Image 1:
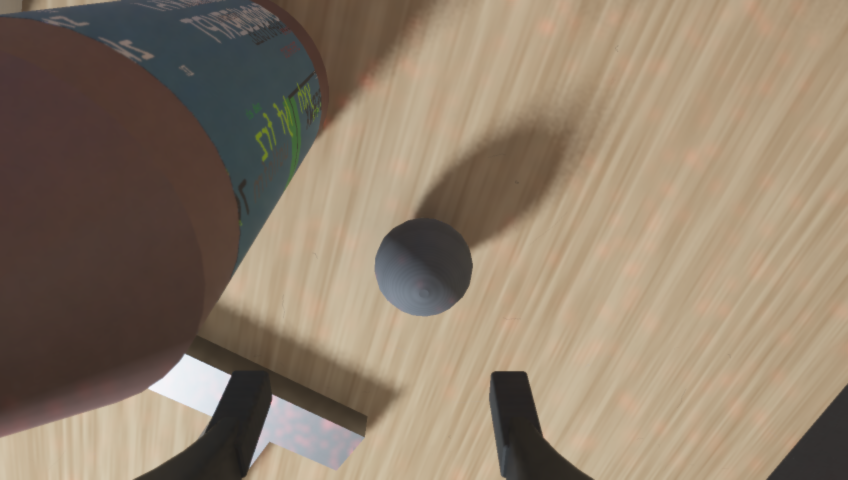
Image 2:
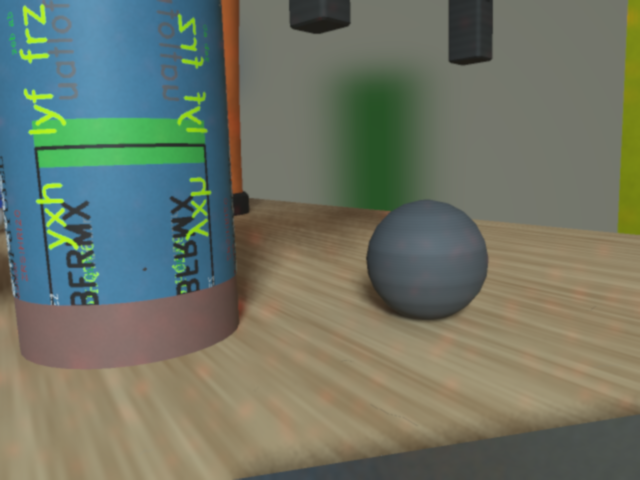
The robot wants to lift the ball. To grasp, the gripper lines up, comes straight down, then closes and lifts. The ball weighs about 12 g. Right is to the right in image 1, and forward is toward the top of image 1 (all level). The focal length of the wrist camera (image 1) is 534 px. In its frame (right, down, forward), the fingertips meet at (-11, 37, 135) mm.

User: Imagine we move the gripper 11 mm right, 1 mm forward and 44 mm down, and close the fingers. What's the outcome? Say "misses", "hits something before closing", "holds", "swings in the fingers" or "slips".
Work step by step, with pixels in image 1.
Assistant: Open fingertips: (337, 287) and (507, 288)
Their height above the table: 29 mm
Way in: clear.
The fingers overlap it by 5 mm from their tips.
They meet a corner or a slope.
That's too steep for friction to hold.
Answer: slips

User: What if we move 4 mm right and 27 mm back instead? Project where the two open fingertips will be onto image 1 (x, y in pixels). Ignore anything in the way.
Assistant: (299, 460) and (499, 460)

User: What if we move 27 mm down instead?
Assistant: (293, 321) and (478, 322)

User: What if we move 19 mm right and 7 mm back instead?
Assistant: (347, 407) and (560, 407)
